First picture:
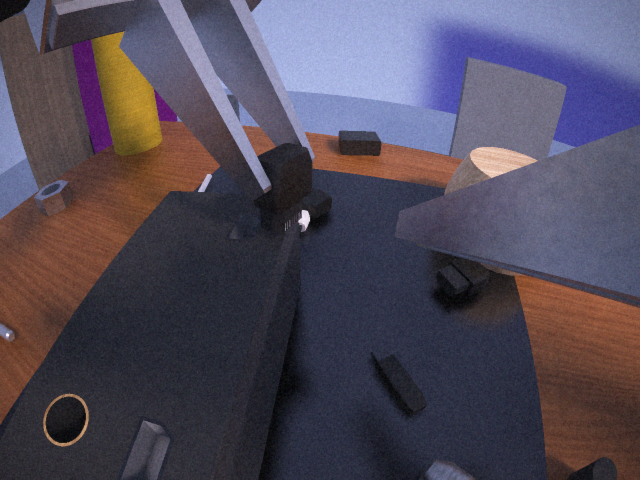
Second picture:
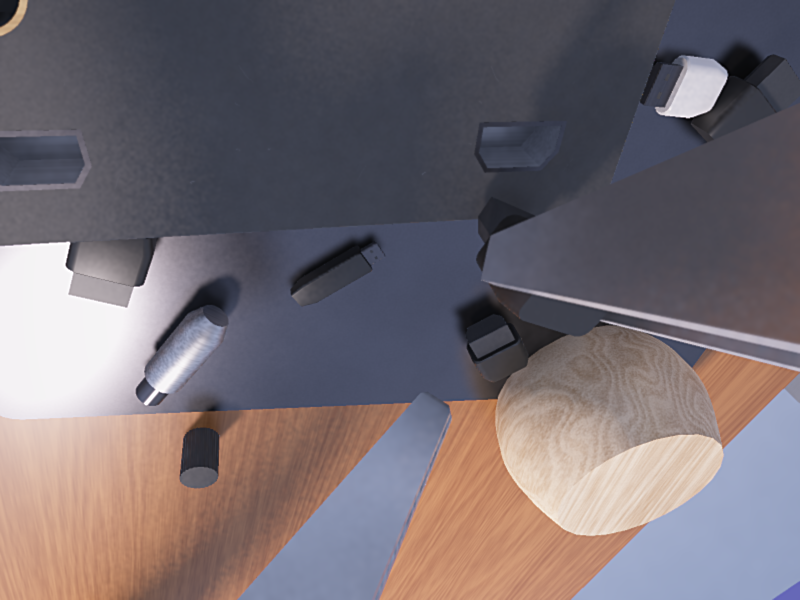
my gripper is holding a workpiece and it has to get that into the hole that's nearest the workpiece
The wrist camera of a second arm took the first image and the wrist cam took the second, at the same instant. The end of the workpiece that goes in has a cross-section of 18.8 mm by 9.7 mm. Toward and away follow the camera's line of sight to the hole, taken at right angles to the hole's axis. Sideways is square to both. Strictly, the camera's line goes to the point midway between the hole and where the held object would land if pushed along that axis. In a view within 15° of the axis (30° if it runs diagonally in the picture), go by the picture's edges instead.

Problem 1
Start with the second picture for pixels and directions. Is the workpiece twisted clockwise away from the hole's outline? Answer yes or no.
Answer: Yes
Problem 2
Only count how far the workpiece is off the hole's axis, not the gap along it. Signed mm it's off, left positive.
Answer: 12.8 mm
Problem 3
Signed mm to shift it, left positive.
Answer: -12.8 mm
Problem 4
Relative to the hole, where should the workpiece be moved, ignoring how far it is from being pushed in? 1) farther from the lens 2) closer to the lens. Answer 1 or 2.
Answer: 2
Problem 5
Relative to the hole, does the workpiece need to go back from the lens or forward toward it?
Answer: Forward toward the lens, 12.7 mm.
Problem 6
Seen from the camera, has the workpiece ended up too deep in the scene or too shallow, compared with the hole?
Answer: Too deep
